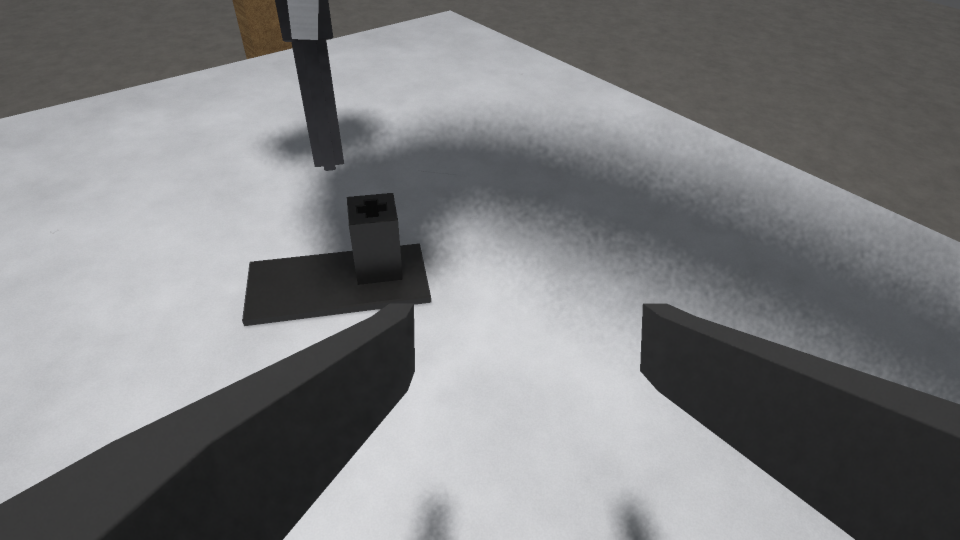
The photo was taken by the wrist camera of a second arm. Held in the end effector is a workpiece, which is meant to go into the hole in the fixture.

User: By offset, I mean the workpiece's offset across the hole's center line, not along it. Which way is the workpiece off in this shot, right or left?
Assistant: It's off to the left.
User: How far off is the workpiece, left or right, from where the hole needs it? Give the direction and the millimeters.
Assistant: 17.6 mm left
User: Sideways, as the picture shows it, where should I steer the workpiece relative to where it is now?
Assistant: Further right
